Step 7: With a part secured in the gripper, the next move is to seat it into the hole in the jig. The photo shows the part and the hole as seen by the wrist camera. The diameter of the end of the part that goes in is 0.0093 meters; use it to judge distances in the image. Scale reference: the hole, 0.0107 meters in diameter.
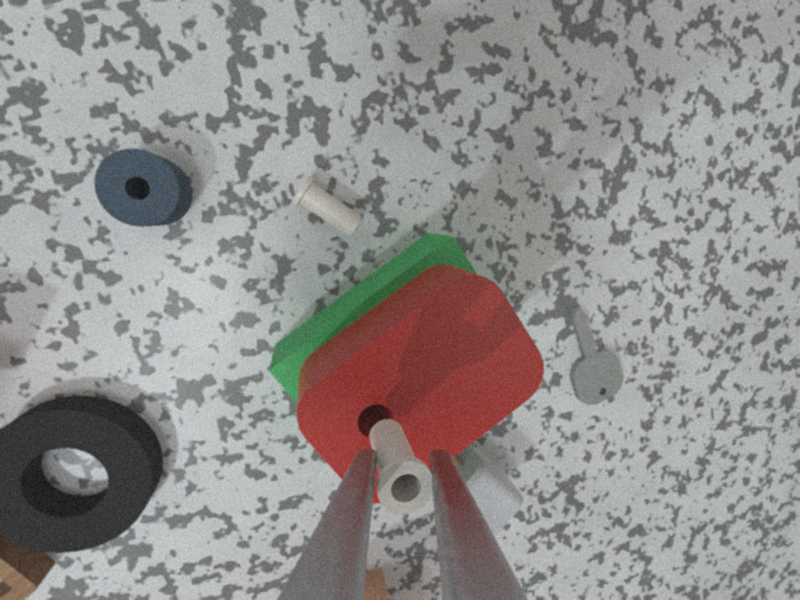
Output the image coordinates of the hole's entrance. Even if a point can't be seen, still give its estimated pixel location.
(375, 421)

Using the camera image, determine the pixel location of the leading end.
(386, 435)

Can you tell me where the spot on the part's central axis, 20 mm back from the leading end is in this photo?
(401, 476)

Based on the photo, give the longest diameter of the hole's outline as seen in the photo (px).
37 px

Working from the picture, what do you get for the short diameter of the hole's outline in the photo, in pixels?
33 px

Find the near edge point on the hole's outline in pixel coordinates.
(370, 405)

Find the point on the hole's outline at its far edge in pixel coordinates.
(380, 436)

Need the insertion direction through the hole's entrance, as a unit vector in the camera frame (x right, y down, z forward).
[-0.21, -0.19, 0.96]

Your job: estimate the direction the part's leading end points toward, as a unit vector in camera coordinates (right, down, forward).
[-0.21, -0.16, 0.96]

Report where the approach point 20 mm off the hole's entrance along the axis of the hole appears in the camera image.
(387, 458)

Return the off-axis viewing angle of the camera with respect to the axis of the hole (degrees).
28°

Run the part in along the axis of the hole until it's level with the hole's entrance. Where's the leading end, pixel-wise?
(381, 420)

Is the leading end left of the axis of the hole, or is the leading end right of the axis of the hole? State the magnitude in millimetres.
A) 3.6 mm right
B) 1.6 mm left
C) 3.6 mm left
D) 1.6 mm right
D

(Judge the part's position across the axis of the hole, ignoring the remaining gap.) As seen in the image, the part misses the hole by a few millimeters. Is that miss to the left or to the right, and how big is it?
To the right, 1.6 mm

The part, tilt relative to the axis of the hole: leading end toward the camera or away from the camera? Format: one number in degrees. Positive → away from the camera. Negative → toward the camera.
2

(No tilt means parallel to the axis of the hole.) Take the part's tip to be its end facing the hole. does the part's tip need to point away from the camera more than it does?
no

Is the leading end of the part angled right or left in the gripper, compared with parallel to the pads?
left
